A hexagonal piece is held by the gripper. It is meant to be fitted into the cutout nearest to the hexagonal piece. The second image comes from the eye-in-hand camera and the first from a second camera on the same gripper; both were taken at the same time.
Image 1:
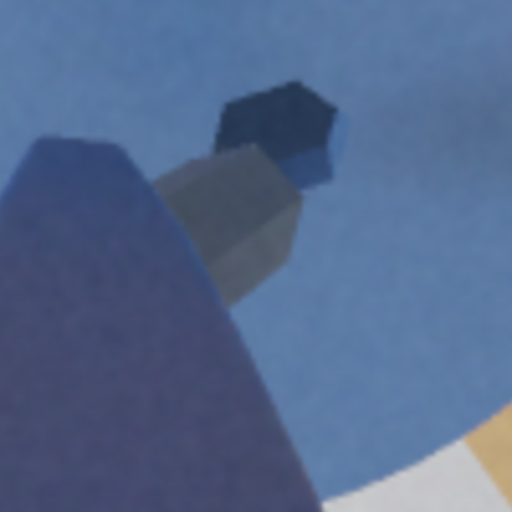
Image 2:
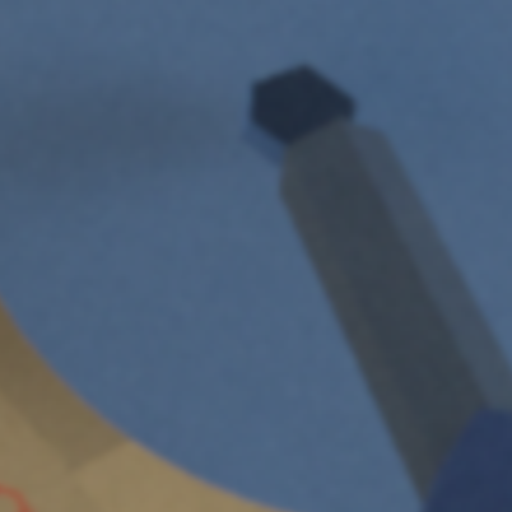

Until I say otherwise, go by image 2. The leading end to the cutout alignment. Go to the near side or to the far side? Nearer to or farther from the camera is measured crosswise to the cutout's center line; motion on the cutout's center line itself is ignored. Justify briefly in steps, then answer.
Image 2: leading end at (331, 161), cutout at (298, 120)
Image 1: leading end at (238, 210), cutout at (280, 142)
Let g be the gap along the axis, d the offset away from image 2's camera, and s the offset to the right in image 2
s ≈ 4.3 mm
In image 2 it looks 3.0 mm out along the axis: 0.42 g + 0.91 d - 0.03 s = 3.0
In image 1 it looks 5.1 mm out along the axis: 0.58 g - 0.73 d - 0.36 s = 5.1
Solving: g = 10.0 mm, d = -1.2 mm
Final answer: Far side

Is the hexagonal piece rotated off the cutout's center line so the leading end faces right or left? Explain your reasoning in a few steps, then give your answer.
Leading end at (331, 161)
30 mm back along its center line: (450, 401)
If it were straight, that would be at (295, 323)
The difference has a component of 176.4 px right
At about 12.0 px/mm, that's 176.4 / 12.0 = 14.7 mm
Its back end leans asin(14.7 / 30) = 29° that way, so its leading end points left
Final answer: Left

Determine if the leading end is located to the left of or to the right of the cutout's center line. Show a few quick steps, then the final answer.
Leading end at (331, 161), cutout at (298, 120)
Gap along the axis ≈ 10.0 mm
Pushed straight in, it lands at (340, 120)
Its miss has a component of 40.8 px right
Scale that way ≈ 9.56 px/mm
Offset = 40.8 / 9.56 = 4.3 mm
Final answer: Right

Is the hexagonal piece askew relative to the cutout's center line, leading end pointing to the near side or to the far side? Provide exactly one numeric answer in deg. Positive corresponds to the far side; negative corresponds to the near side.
-16
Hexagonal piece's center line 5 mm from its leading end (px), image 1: (218, 224)
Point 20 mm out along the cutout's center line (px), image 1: (304, 284)
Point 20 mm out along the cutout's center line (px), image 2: (273, 208)
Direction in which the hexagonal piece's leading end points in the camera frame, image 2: [-0.41, -0.63, 0.66]
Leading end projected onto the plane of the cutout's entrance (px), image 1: (229, 143)

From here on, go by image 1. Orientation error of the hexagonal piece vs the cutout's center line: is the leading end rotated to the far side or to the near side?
Far side

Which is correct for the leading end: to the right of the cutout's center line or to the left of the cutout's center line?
Left

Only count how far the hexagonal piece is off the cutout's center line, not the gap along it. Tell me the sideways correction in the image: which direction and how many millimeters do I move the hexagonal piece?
Right, 4.4 mm
